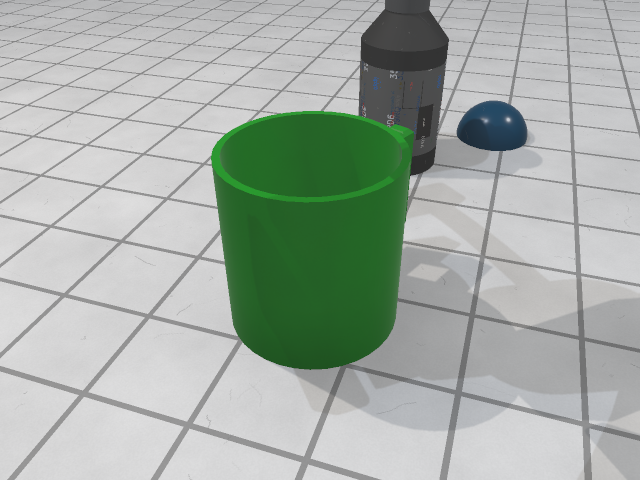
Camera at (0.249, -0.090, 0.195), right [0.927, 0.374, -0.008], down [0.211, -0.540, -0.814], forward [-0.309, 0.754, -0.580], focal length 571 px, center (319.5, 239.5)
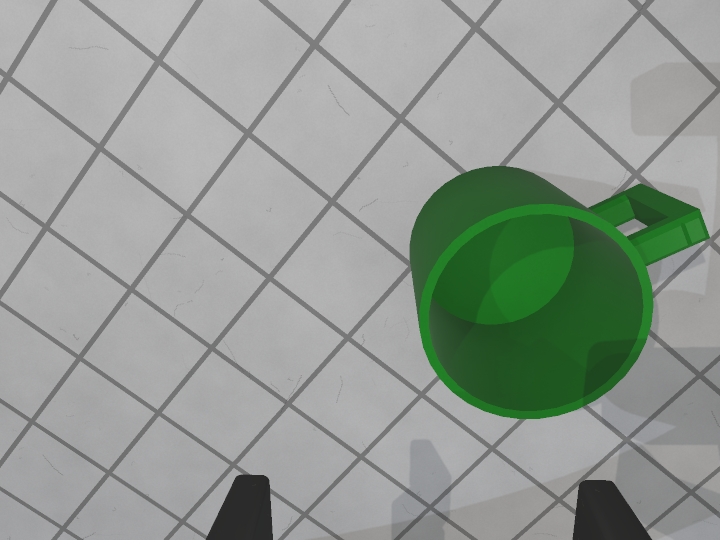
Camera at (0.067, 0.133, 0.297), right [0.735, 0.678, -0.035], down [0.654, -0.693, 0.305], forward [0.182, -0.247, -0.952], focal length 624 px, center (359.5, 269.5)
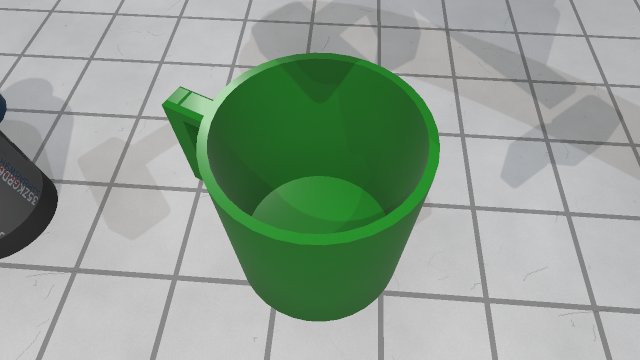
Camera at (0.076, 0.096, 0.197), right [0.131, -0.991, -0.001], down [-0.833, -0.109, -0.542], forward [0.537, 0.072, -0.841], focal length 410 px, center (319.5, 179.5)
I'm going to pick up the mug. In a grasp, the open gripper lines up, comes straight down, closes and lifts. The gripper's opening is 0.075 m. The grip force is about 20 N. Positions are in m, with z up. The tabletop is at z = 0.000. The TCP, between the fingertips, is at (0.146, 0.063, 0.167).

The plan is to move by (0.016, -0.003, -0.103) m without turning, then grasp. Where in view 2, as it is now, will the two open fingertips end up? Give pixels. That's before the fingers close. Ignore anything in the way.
(338, 372) and (522, 373)

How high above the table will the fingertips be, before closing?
0.065 m

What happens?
A finger hits the mug on the way in.
